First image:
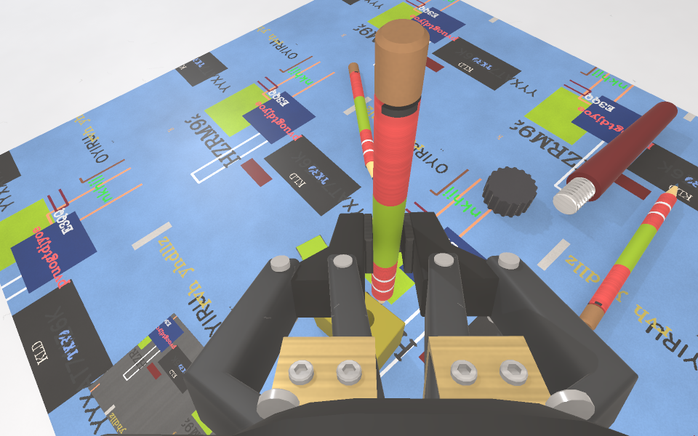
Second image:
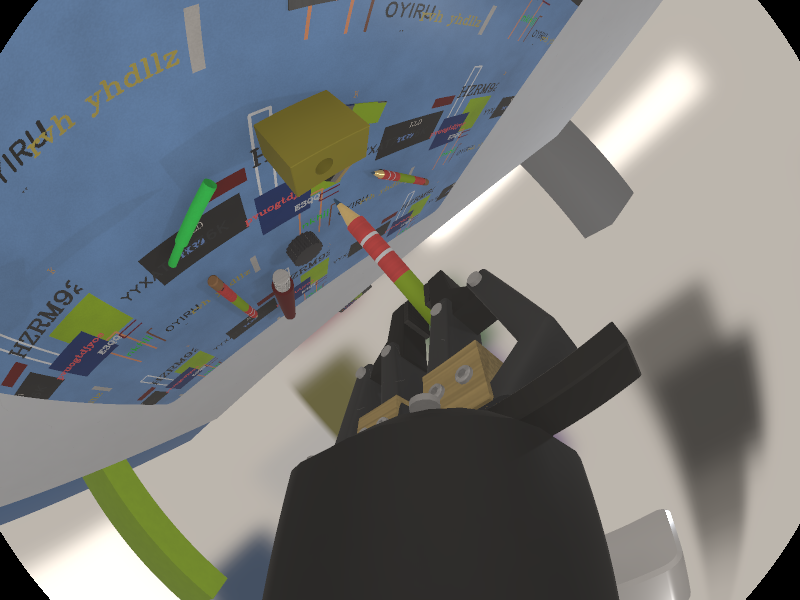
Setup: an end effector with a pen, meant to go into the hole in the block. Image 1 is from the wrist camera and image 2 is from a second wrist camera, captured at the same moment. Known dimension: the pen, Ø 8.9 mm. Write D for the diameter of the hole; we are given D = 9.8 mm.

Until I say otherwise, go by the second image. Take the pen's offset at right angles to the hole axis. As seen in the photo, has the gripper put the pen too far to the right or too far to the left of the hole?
It has put it too far to the left.
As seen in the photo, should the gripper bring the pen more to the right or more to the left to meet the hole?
It should bring it more to the right.
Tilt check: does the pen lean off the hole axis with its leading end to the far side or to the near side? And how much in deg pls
0°
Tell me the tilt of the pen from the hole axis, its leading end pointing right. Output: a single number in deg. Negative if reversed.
0
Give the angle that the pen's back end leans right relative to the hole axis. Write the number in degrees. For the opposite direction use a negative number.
0
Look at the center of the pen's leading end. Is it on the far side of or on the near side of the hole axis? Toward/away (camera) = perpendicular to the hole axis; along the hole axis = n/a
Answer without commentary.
far side
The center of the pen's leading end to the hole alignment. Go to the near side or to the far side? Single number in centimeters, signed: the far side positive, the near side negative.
-0.48
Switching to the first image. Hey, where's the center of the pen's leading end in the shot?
(381, 303)
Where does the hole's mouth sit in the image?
(363, 318)
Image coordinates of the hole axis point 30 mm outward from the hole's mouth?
(362, 295)
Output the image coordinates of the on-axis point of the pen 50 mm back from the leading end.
(385, 251)
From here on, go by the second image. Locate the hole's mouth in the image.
(324, 166)
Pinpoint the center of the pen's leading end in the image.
(334, 199)
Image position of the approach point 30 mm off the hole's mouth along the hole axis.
(365, 210)
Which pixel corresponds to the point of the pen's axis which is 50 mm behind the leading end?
(408, 283)
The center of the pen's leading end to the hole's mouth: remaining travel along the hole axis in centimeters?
1.38 cm
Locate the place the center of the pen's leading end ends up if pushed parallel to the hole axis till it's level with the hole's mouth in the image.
(317, 180)
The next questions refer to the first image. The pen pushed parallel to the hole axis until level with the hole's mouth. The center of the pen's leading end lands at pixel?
(380, 313)
